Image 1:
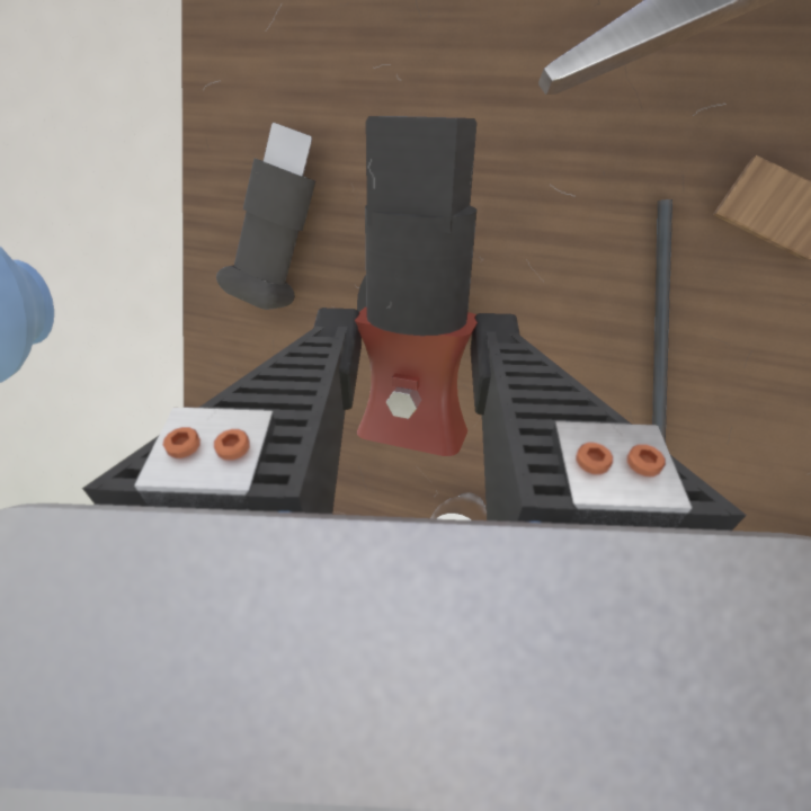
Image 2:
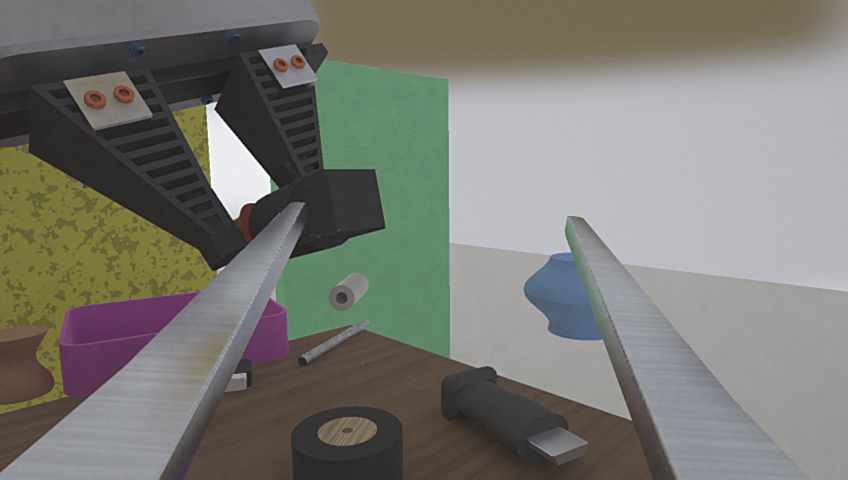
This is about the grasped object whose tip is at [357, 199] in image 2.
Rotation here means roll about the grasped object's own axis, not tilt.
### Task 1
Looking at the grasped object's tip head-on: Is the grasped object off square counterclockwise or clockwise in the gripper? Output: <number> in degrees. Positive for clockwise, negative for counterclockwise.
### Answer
17

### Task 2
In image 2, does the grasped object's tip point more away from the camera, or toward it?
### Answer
Toward

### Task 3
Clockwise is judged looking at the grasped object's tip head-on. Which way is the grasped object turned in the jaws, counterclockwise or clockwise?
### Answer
Clockwise

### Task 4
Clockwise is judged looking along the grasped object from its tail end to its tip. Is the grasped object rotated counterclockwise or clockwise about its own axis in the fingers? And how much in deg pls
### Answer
17 degrees counterclockwise

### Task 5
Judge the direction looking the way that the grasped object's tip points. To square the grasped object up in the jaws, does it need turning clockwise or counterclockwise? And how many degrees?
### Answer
17 degrees clockwise
